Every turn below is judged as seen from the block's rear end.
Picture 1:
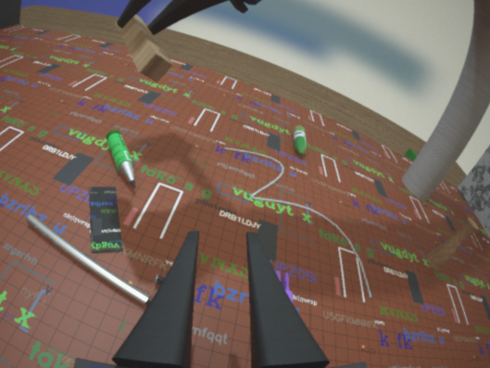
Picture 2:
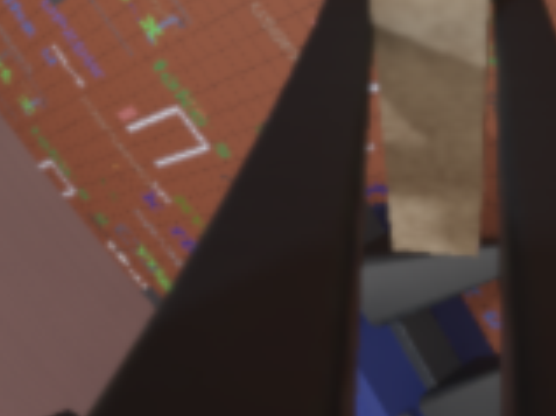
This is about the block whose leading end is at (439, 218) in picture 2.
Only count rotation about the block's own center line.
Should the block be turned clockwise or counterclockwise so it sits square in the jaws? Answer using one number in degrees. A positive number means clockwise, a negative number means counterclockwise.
-5
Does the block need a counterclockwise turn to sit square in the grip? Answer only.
yes
